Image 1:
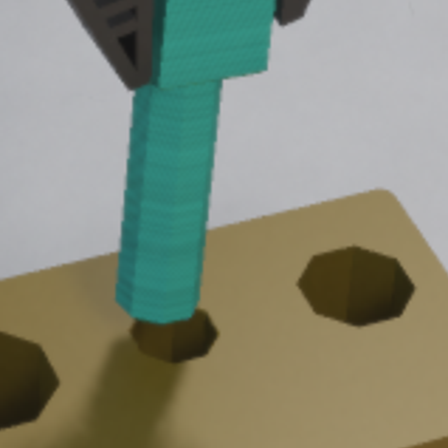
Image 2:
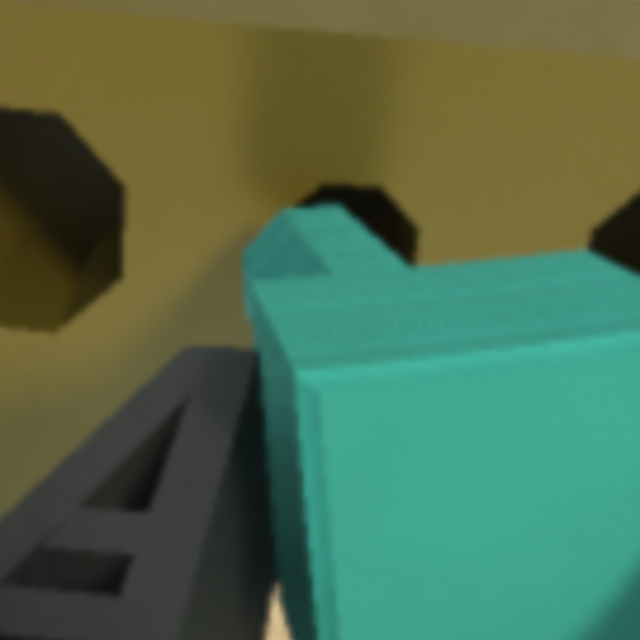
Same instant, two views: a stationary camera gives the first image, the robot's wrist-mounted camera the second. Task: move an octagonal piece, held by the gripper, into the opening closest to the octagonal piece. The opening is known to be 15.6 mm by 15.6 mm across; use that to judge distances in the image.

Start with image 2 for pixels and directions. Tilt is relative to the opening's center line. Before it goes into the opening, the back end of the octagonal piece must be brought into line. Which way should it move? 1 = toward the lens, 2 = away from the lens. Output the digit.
2
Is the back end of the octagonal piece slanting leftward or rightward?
It slants rightward.
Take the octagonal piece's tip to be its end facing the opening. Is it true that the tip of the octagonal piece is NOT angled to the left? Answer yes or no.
no
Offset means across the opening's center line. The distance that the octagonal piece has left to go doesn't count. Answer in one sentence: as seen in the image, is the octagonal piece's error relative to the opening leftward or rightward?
Its error is leftward.
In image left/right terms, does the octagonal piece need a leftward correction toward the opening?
No
